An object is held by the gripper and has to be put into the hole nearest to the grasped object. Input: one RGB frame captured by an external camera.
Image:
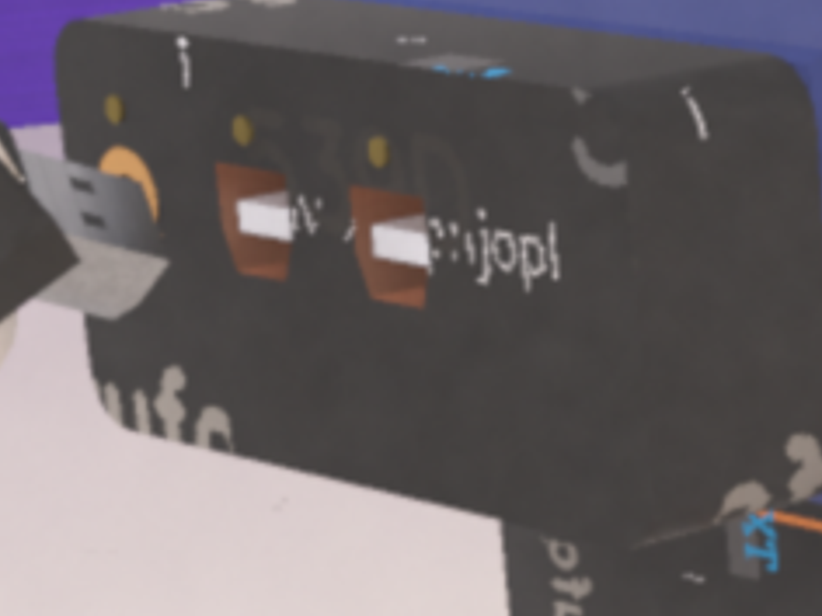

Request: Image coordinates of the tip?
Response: x=132, y=257
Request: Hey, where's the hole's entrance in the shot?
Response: x=255, y=222
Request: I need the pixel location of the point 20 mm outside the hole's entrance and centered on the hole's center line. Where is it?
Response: x=10, y=270
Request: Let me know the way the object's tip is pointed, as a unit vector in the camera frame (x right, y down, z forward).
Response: [0.67, 0.16, 0.72]
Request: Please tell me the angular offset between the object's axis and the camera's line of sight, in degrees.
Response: 60 degrees
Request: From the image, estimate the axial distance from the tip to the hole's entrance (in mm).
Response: 10.2 mm
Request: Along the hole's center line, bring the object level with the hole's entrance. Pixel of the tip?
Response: x=255, y=232
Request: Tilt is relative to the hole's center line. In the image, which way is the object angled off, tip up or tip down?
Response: Tip down
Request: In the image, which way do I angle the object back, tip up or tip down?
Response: Tip up
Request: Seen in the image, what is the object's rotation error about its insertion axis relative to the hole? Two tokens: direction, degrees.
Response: clockwise 39
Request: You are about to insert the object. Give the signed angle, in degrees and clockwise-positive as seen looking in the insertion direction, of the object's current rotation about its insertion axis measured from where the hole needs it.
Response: +39°
